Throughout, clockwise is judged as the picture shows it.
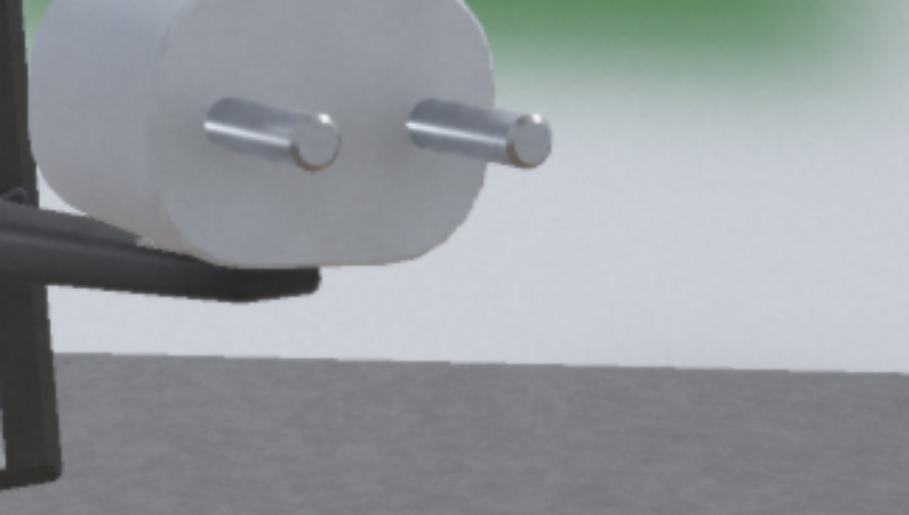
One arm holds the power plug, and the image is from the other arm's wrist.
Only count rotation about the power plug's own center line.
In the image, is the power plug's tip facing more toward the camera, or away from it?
toward
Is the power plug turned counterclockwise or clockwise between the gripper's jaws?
clockwise
